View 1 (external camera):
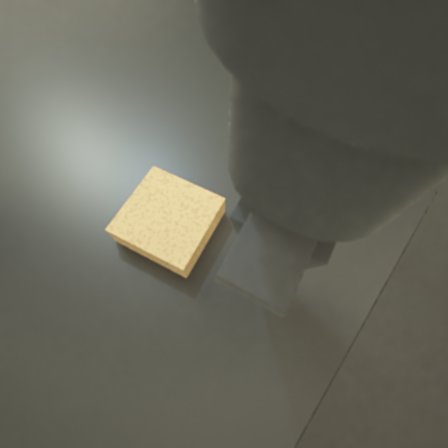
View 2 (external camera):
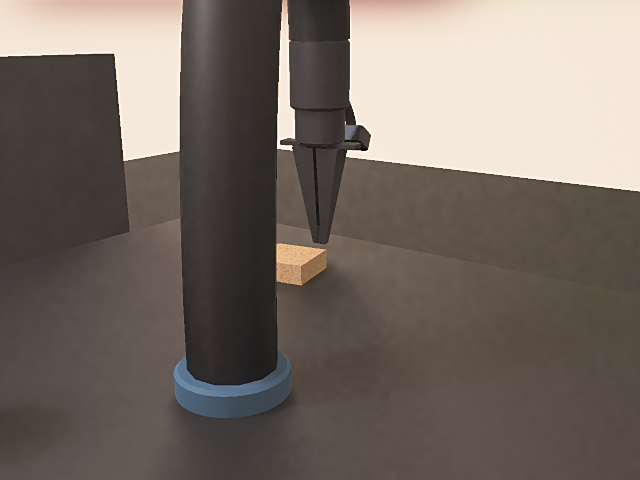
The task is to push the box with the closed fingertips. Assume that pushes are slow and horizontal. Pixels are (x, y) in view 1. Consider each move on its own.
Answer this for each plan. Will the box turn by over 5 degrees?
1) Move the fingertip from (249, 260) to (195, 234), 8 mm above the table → No.
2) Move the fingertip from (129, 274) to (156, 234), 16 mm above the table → No.
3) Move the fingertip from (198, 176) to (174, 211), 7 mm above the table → No.
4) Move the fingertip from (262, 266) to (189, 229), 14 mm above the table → No.
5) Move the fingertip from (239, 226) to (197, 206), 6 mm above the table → Yes.
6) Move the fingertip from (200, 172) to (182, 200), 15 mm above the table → No.
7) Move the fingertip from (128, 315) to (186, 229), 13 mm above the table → Yes.
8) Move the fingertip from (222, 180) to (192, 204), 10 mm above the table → No.
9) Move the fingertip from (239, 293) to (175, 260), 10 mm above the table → Yes.
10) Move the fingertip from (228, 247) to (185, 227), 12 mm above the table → No.
